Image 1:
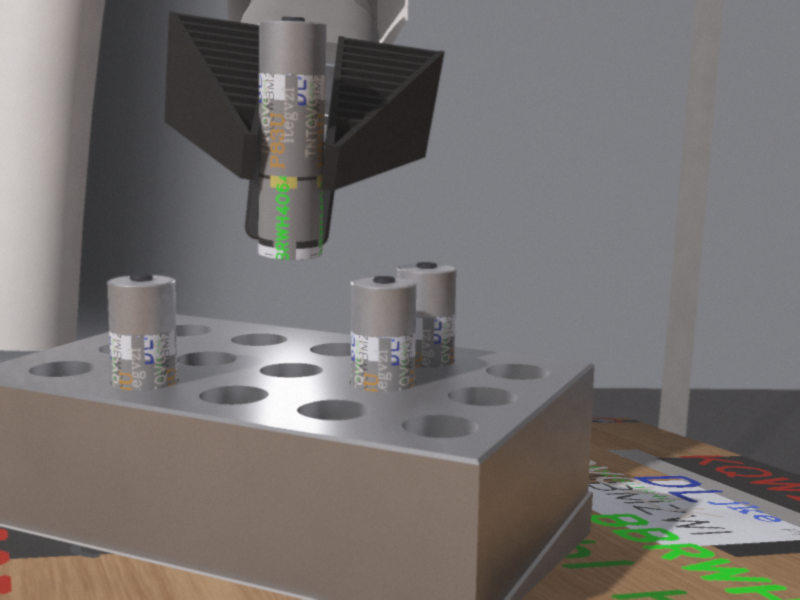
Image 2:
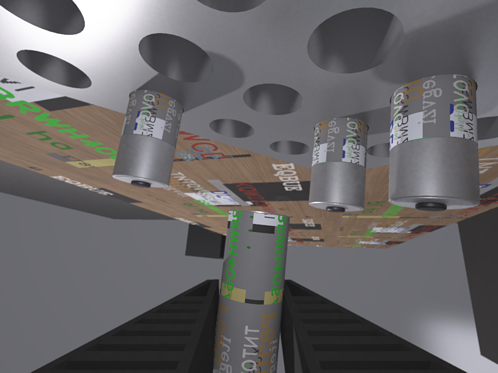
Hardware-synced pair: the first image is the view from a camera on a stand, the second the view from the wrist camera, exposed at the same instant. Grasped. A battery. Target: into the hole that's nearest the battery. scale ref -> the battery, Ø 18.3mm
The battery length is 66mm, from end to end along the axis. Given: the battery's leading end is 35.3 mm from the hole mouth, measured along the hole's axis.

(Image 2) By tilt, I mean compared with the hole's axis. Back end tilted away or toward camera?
away
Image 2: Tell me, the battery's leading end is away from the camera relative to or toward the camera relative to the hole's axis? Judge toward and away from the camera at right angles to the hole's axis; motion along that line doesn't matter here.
Away
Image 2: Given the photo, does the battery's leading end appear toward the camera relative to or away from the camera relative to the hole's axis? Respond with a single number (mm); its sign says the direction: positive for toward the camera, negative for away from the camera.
-3
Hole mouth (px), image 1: (291, 370)
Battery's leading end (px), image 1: (290, 254)
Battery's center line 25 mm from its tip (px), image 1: (291, 167)
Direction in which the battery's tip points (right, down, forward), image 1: [-0.03, 0.97, 0.24]
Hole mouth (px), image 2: (272, 101)
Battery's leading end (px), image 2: (259, 212)
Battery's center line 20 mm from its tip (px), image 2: (252, 281)
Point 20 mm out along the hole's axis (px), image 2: (265, 161)
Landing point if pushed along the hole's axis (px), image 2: (272, 105)
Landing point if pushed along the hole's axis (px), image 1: (291, 372)
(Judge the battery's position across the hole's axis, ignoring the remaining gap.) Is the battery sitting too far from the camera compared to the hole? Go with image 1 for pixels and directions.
No
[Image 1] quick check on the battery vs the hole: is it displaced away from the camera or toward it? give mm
toward the camera, 3 mm
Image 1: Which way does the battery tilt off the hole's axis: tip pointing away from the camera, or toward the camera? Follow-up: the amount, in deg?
3° away
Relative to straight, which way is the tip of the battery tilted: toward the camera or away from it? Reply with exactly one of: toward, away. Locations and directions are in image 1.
away
